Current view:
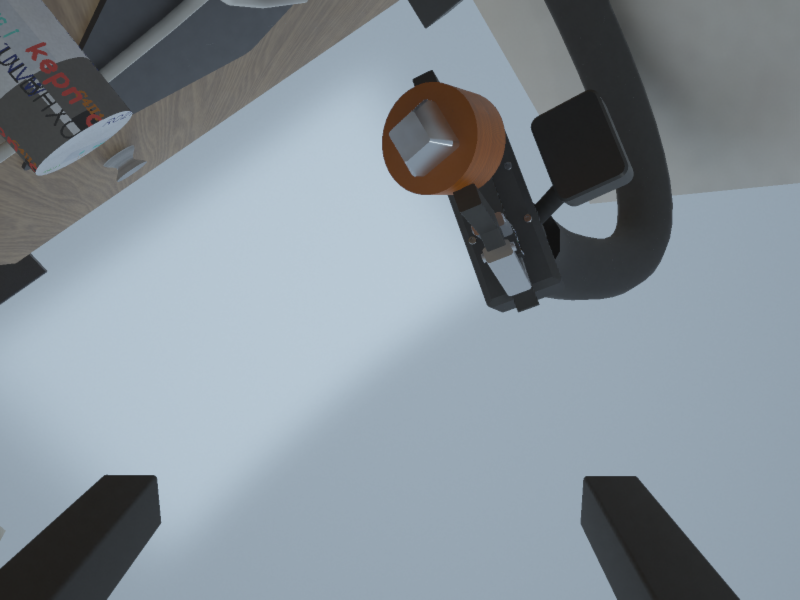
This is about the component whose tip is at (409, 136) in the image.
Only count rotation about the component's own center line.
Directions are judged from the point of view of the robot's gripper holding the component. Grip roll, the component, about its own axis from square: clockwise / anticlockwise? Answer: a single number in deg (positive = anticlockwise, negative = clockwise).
-8

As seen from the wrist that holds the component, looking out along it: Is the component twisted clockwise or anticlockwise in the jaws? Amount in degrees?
Clockwise, 8°
